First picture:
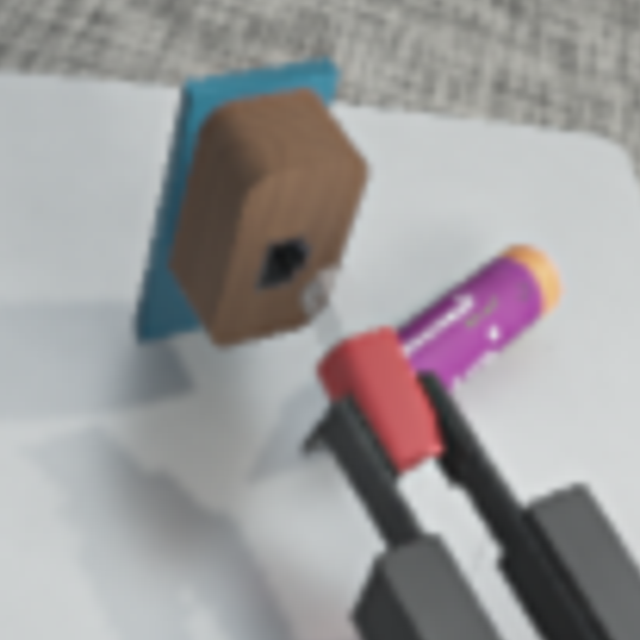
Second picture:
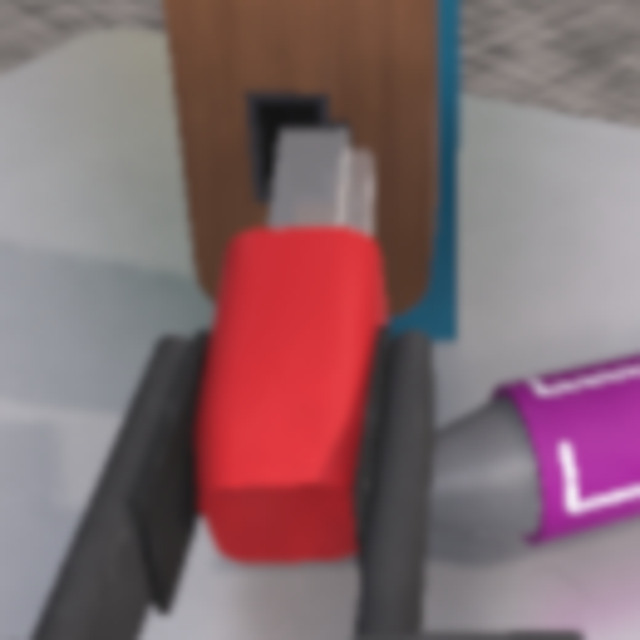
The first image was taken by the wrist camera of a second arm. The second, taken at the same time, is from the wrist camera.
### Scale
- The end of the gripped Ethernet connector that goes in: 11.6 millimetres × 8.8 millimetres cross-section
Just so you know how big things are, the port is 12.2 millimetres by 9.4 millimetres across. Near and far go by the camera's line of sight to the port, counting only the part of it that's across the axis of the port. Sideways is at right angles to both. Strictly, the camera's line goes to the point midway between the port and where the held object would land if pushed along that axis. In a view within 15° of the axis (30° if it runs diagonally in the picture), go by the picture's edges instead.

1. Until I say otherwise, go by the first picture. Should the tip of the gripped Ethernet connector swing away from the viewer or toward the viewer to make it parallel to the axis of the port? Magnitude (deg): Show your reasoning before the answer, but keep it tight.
If it were straight, the gripped Ethernet connector would be seen about 57° from end-on
It's seen about 73° from end-on
Its back end leans 73 - 57 = 16° away from the viewer, so its tip points toward the viewer
=> Away, 16°

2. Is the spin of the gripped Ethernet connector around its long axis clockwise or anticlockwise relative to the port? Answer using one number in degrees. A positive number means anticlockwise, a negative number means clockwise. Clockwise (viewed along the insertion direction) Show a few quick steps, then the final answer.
Across its tip, its midline runs from (302, 286) to (340, 275)
Matched to the port, that would run from (303, 285) to (339, 275)
So it's rolled about 2° anticlockwise
=> 2
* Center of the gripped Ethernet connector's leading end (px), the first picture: (321, 280)
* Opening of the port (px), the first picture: (280, 263)
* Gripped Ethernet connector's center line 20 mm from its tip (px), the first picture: (362, 369)
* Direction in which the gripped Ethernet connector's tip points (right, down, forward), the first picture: [-0.35, -0.89, 0.30]
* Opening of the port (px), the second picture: (290, 149)
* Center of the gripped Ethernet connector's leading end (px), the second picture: (320, 167)
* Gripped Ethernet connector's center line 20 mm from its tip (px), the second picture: (304, 318)
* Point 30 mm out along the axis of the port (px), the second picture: (238, 302)
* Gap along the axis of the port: 8.5 mm
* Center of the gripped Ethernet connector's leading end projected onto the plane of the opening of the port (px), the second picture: (330, 131)
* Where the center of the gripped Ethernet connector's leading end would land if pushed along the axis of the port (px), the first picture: (302, 251)
